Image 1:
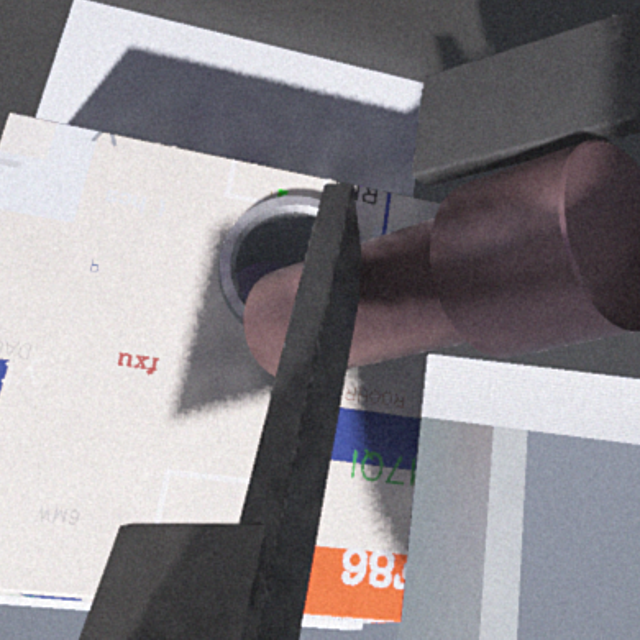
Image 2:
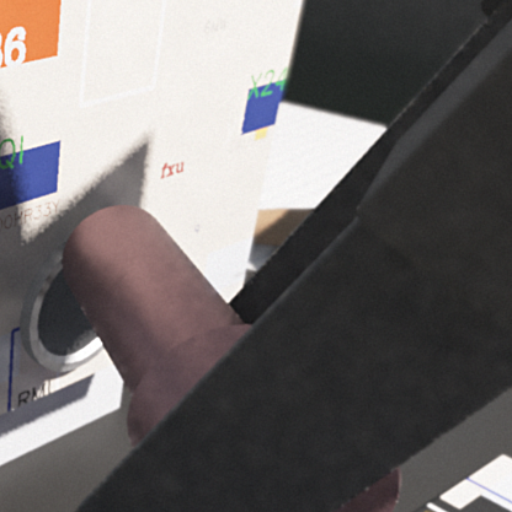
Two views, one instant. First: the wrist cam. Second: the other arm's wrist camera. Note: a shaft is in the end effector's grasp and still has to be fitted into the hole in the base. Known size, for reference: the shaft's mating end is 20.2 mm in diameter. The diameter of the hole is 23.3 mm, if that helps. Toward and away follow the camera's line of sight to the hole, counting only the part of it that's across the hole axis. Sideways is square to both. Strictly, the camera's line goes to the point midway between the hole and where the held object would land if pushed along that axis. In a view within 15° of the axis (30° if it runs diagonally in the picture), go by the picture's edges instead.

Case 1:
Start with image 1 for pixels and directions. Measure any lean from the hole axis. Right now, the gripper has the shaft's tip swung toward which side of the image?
Left

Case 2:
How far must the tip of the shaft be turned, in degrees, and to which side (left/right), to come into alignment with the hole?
26 degrees, right

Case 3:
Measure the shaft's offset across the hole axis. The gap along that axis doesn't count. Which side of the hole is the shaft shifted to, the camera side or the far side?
The camera side, 12.4 mm.

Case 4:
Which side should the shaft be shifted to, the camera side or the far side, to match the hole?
The far side, 12.4 mm.
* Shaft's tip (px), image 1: [290, 323]
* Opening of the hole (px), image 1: [298, 266]
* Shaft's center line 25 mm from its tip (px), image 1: [383, 298]
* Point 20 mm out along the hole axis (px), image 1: [318, 231]
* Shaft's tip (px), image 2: [113, 255]
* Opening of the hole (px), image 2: [84, 305]
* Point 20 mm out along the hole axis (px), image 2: [160, 346]
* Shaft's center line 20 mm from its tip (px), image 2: [149, 306]
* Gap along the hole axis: 5.8 mm
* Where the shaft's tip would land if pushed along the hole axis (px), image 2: [92, 245]
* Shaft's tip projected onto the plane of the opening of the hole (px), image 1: [285, 332]
